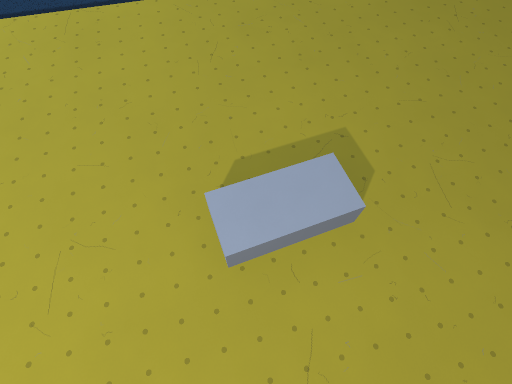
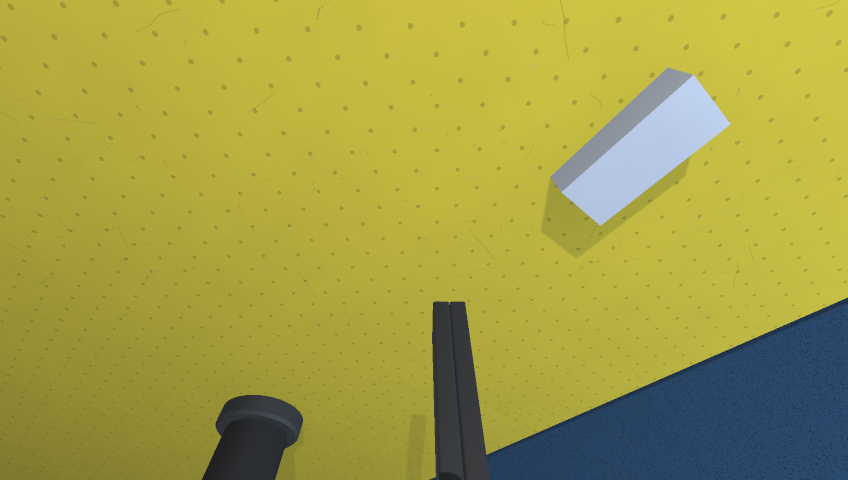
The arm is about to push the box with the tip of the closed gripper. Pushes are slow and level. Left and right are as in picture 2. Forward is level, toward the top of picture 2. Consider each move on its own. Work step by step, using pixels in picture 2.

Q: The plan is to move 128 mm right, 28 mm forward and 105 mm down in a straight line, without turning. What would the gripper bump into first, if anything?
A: Path of the gripper's tip: [447, 320] to [650, 155]
Height above the table: 115 mm to 10 mm
After 149 mm, a finger hits the box at [631, 184].
Answer: The box

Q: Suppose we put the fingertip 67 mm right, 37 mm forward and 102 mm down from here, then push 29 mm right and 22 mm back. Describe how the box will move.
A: Center of mass: [631, 153]
Path: [555, 142] to [593, 178]
Looking along the push, its line passes 24 mm right of the center of mass.
Pushing on the right turns it counterclockwise.
Answer: It slides, and turns counterclockwise by about 25° (seen from above).
